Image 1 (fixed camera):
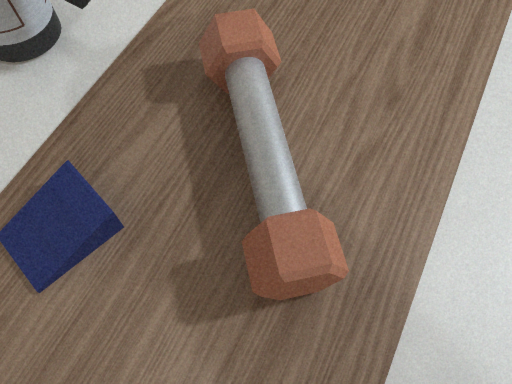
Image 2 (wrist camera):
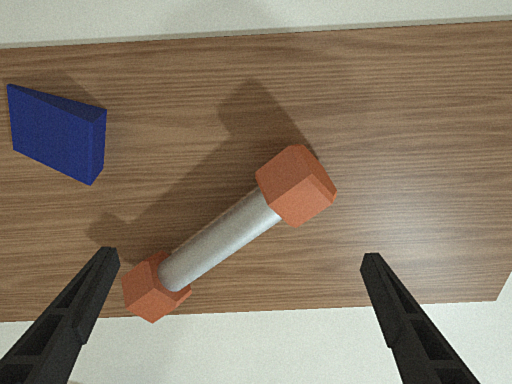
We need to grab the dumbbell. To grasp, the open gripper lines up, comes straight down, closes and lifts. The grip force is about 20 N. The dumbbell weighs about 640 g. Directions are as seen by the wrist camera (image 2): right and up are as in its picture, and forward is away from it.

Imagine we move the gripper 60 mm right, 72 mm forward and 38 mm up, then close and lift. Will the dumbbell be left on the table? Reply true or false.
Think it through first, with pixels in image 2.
Open fingertips: [277, 164] and [426, 168]
Their height above the table: 22 mm
Way in: a finger hits the dumbbell at [277, 177].
Answer: true

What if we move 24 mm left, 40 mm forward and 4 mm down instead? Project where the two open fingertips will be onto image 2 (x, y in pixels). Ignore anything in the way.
[103, 247] and [285, 251]

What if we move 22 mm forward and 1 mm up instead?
[141, 244] and [346, 248]
